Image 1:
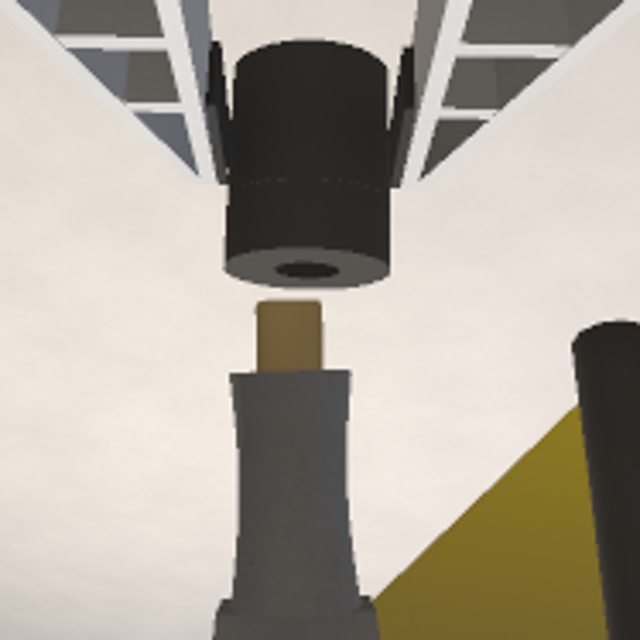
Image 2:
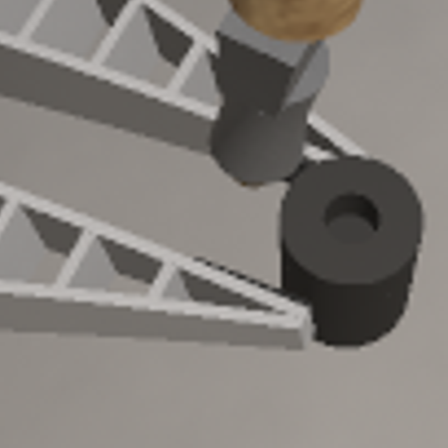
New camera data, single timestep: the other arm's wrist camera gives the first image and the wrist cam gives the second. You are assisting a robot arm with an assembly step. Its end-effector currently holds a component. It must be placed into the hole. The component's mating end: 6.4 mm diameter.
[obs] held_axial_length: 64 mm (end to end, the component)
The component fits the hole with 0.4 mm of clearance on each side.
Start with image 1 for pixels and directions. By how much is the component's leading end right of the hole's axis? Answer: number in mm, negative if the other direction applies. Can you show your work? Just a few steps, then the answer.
Tip at (288, 301), hole at (306, 270)
Gap along the axis ≈ 6.4 mm
Pushed straight in, it lands at (290, 237)
Its miss has a component of 17.2 px left
Scale that way ≈ 9.55 px/mm
Offset = 17.2 / 9.55 = 1.8 mm
=> -1.8

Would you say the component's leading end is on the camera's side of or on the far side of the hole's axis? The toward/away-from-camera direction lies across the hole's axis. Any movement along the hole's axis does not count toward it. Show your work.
Image 1: tip at (288, 301), hole at (306, 270)
Image 2: tip at (251, 166), hole at (351, 218)
Let g be the gap along the axis, d the offset away from image 1's camera, and s the offset to the right in image 1
s ≈ -1.8 mm
In image 1 it looks 3.0 mm out along the axis: 0.97 g + 0.24 d = 3.0
In image 2 it looks -13.1 mm across the axis (right is positive): 0.94 d + 0.35 s = -13.1
Solving: g = 6.4 mm, d = -13.3 mm
=> camera's side

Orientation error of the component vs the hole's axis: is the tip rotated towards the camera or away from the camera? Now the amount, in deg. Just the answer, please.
7 degrees towards
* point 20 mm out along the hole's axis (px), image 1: (303, 461)
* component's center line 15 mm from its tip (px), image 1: (292, 467)
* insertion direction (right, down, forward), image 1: [0.03, -0.92, 0.39]
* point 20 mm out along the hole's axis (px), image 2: (358, 145)
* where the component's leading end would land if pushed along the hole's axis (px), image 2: (253, 188)

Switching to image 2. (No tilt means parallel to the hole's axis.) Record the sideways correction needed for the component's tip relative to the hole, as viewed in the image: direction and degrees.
Right, 7°

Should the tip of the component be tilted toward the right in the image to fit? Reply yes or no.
yes
